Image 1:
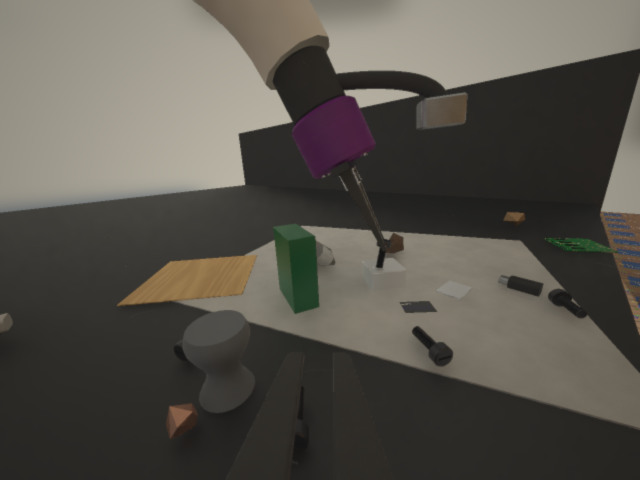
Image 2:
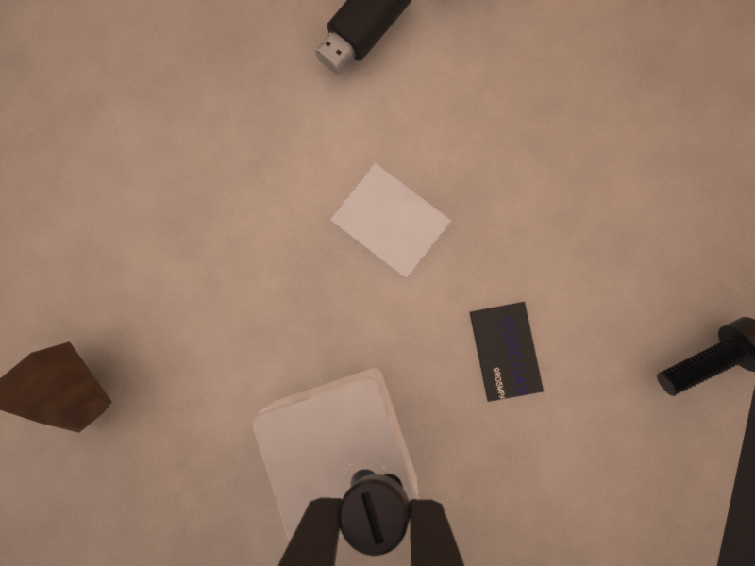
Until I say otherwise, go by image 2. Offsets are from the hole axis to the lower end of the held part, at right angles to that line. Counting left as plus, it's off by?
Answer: -7 mm
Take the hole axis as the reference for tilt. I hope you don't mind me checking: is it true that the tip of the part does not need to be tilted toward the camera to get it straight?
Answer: No
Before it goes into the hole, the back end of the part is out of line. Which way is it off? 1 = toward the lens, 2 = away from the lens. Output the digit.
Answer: 1
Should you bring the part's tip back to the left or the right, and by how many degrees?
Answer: The left, 6°
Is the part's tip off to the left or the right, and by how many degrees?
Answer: The right, 6°
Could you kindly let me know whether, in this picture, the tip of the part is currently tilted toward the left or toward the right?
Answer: The tip is tilted toward the right.
